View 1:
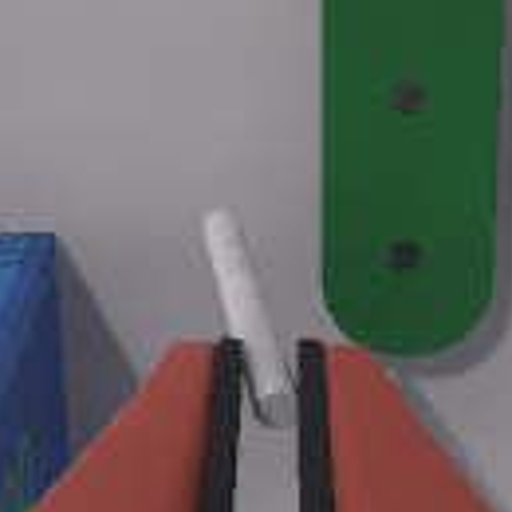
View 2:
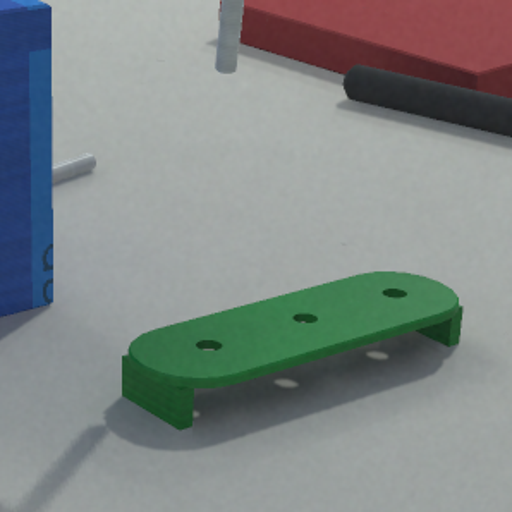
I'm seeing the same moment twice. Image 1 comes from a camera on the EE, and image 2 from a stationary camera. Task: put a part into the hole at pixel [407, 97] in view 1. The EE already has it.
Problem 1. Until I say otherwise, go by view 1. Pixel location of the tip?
(221,224)
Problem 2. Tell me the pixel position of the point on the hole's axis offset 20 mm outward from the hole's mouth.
(420,140)
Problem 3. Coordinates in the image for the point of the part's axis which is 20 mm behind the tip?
(246,305)
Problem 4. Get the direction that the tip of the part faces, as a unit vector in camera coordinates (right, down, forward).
[-0.16, -0.30, 0.94]
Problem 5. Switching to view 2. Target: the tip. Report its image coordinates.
(225,69)
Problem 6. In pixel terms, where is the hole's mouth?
(305,318)
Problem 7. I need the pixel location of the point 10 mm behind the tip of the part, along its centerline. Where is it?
(230,18)
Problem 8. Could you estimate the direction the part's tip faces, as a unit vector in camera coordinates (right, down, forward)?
[-0.11, 0.75, 0.65]
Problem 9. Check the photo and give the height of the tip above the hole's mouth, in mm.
42.3 mm
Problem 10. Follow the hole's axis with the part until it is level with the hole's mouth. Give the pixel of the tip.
(216,281)
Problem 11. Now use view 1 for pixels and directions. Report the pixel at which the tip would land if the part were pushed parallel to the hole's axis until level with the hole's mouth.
(234,117)
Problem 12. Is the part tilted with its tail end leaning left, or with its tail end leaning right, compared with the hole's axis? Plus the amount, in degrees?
Right, 9°
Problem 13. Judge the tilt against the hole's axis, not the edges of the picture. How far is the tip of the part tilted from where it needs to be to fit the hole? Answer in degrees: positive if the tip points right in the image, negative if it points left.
-9°
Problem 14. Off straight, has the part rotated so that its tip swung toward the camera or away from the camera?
Toward the camera
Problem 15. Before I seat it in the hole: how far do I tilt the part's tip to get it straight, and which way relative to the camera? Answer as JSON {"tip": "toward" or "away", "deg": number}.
{"tip": "away", "deg": 4}
